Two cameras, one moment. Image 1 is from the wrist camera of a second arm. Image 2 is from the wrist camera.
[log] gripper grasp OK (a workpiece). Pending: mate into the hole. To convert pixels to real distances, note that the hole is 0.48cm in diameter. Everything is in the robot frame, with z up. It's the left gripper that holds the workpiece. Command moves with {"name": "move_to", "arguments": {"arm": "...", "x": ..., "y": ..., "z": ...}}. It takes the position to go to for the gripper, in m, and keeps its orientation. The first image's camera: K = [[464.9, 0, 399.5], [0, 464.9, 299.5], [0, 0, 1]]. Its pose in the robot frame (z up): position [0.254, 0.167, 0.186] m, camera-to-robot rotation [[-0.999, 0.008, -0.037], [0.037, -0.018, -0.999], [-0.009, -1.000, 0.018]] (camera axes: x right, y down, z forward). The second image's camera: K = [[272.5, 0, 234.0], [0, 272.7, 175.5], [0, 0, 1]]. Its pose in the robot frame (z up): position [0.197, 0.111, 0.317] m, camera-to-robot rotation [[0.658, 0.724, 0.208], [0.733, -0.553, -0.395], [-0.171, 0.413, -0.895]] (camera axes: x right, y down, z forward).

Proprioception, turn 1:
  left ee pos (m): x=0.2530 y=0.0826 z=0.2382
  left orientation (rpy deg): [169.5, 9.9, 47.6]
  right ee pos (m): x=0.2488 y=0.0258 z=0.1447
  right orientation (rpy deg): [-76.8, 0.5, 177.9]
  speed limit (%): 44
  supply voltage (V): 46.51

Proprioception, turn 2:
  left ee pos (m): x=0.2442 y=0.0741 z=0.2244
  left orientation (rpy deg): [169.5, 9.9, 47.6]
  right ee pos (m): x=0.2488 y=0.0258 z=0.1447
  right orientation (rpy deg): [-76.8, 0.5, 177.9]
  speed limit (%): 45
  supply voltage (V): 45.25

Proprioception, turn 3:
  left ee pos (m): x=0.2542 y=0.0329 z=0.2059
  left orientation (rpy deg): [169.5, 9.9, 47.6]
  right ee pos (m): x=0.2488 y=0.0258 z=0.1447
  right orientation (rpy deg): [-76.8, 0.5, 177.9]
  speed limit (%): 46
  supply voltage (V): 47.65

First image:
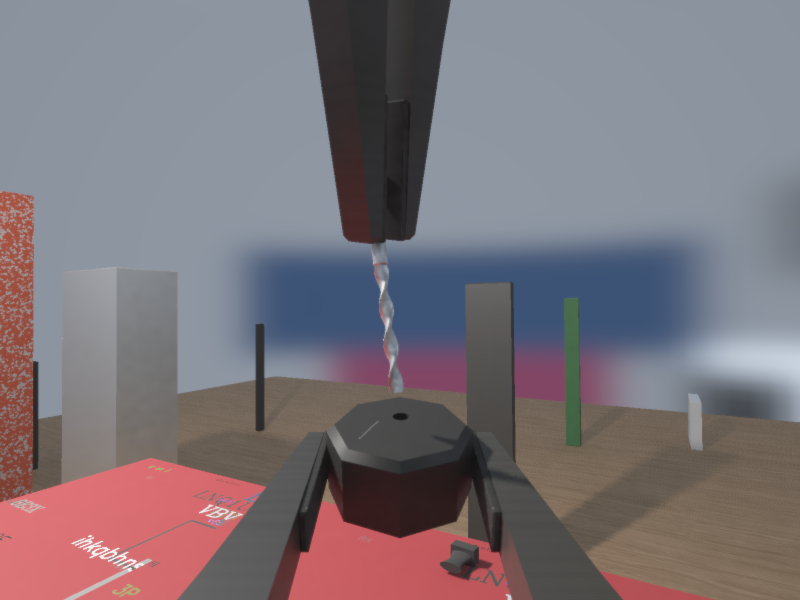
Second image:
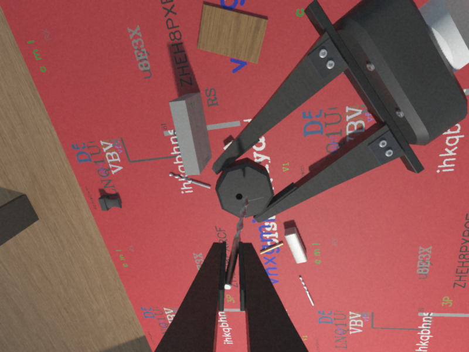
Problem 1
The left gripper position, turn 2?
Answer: x=0.2442 y=0.0741 z=0.2244

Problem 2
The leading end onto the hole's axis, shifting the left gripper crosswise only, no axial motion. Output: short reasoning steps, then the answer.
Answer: Now at x=0.2542 y=0.0329 z=0.2059
Move by x=-0.0013 y=-0.0047 z=0.0011
x: 0.2542 - 0.0013 = 0.2529
y: 0.0329 - 0.0047 = 0.0282
z: 0.2059 + 0.0011 = 0.2070
Final answer: {"name": "move_to", "arguments": {"arm": "left", "x": 0.2529, "y": 0.0282, "z": 0.2070}}
